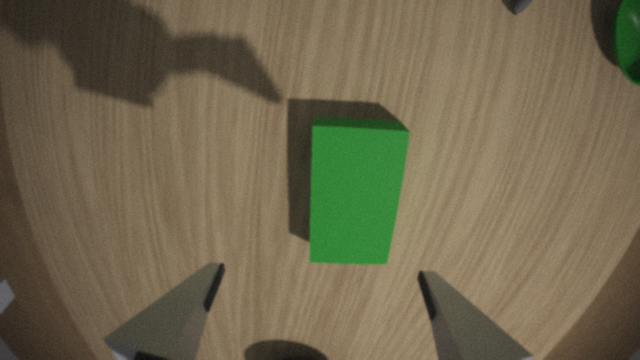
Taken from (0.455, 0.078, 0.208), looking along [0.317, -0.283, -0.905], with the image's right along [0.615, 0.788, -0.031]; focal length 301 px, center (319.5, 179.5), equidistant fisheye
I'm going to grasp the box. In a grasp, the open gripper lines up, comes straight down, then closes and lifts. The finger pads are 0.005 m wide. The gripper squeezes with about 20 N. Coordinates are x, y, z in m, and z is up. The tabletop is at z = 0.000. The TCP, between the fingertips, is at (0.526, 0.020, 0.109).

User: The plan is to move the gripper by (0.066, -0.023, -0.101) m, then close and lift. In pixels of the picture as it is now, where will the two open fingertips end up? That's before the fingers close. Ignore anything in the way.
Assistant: (298, 247) and (401, 250)

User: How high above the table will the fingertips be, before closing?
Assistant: 0.007 m

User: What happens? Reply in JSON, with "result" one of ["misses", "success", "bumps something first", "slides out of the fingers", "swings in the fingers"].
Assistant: {"result": "success"}

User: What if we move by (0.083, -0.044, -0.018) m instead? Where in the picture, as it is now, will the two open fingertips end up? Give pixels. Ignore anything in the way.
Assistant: (282, 348) and (407, 349)

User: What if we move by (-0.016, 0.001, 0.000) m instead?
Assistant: (201, 243) and (403, 253)
